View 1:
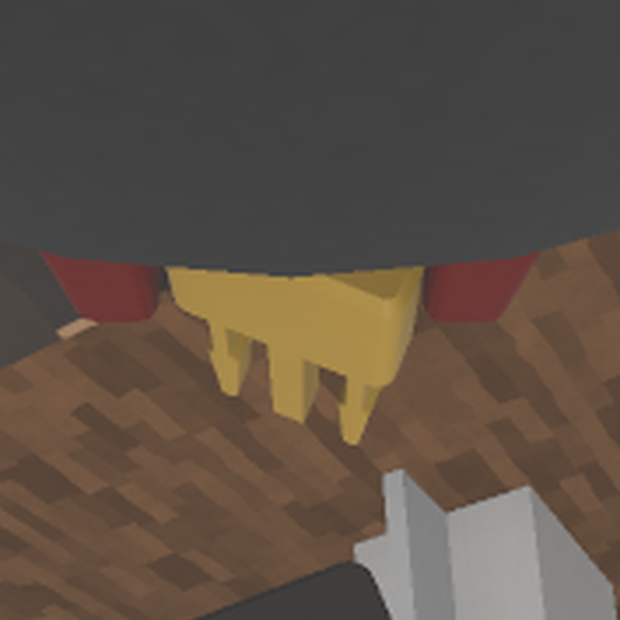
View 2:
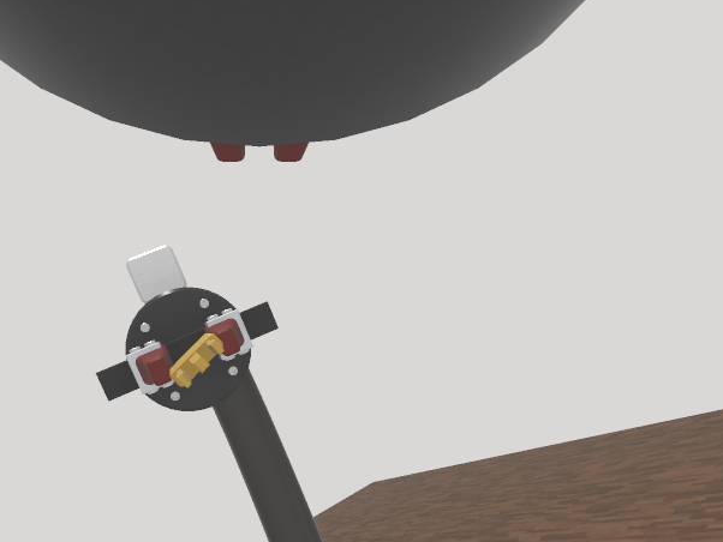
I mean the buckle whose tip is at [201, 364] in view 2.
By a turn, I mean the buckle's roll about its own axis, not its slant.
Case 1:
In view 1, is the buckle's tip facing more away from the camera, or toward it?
away

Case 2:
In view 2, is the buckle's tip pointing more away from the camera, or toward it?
toward

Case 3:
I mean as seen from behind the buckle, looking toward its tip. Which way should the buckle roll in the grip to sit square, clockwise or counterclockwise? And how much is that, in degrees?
counterclockwise, 22°
